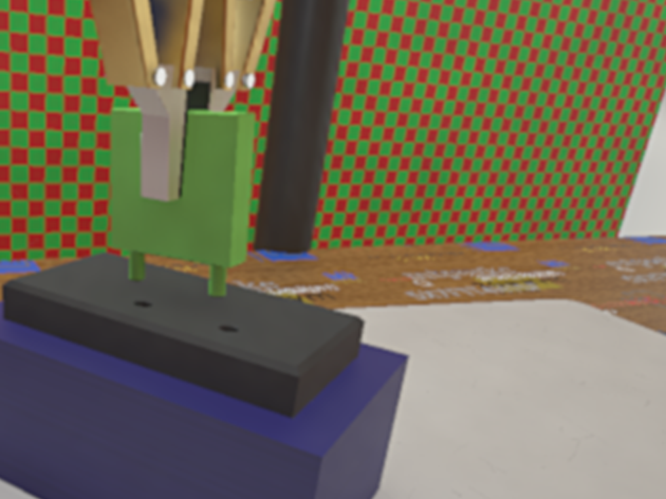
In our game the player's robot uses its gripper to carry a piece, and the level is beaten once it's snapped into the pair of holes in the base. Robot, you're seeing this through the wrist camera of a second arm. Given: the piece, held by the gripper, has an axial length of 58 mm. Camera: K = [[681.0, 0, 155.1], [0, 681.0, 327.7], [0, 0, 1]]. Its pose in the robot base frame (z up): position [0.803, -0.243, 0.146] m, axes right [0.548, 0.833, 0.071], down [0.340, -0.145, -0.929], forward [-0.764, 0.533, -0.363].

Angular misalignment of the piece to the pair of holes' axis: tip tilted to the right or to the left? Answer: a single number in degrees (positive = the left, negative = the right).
-3
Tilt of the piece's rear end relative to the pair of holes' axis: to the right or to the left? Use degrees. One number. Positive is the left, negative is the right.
3
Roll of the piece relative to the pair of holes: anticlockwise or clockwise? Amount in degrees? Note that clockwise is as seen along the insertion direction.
0°
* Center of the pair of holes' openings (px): (184, 315)
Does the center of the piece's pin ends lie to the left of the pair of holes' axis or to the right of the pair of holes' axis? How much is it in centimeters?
0.39 cm left
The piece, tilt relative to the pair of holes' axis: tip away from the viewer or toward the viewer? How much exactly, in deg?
2° toward
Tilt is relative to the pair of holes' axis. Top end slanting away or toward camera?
away
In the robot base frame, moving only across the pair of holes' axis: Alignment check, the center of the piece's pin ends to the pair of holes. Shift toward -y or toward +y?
-y
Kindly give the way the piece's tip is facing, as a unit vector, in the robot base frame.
[0.06, 0.02, -1.00]
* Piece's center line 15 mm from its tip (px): (176, 244)
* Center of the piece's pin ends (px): (175, 287)
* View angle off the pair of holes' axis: 70°
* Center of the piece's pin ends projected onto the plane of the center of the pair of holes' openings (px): (174, 298)
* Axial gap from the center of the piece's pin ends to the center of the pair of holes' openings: 0.39 cm
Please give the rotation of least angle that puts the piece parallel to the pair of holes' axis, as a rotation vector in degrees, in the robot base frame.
[-1, 3, 0]
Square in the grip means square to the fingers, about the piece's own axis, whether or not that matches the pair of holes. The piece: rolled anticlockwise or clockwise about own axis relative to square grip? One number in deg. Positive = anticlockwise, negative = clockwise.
0
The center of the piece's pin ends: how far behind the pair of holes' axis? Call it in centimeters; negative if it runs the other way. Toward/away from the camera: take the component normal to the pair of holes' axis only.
1.68
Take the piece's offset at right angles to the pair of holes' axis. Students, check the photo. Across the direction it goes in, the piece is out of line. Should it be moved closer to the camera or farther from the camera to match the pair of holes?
Closer
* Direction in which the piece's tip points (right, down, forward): [-0.02, 0.94, 0.33]
